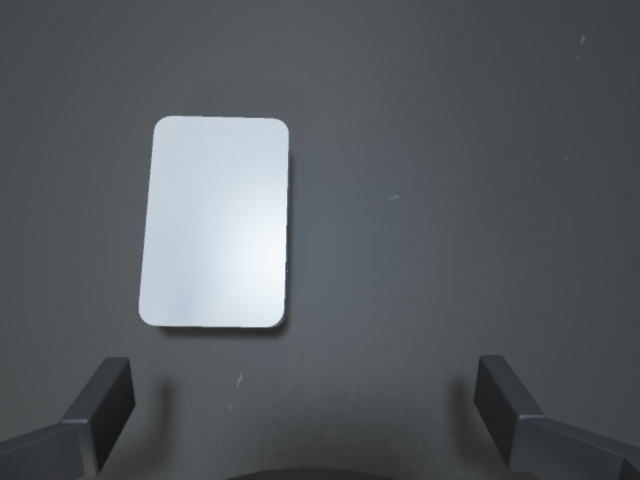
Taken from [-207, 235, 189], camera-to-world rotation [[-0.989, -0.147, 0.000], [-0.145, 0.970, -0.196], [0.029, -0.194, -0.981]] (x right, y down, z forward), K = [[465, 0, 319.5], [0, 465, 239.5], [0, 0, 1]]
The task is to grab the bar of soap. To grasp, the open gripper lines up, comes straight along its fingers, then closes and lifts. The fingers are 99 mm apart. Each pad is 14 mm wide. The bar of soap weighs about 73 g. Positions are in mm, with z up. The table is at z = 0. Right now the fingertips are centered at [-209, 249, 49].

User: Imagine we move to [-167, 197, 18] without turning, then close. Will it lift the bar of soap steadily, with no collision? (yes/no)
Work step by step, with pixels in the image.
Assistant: Open fingertips: [84, 214] and [348, 215]
Their height above the table: 18 mm
Way in: clear.
The fingers overlap it by 10 mm from their tips.
Width at the pads: 50 mm
Once gripped, the pads press on it head-on.
Weight: about 73 g
Center of mass: [222, 224]
The pads can hold that.
Answer: yes

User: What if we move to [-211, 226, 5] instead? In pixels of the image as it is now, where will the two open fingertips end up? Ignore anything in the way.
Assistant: [193, 309] and [446, 309]
